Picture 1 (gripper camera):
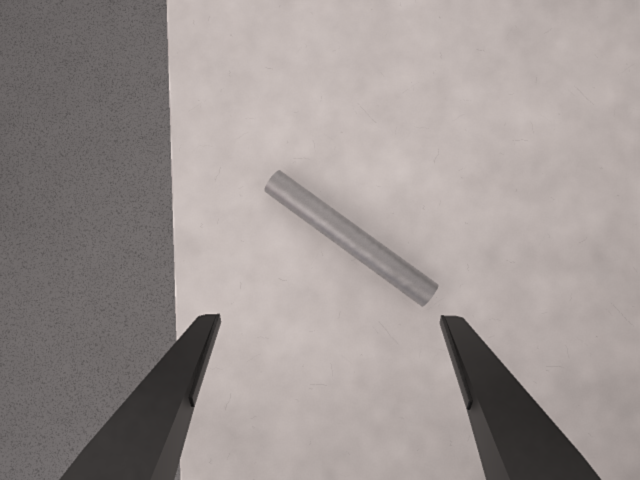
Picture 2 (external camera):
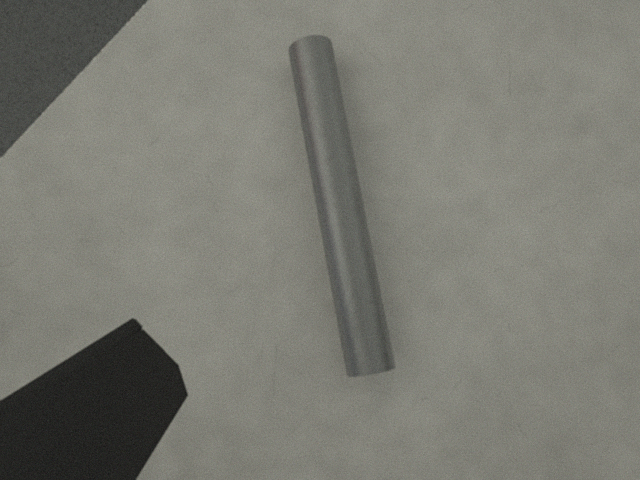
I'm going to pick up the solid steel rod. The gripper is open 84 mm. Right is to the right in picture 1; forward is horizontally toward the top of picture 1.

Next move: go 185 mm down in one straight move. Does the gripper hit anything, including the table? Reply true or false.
false
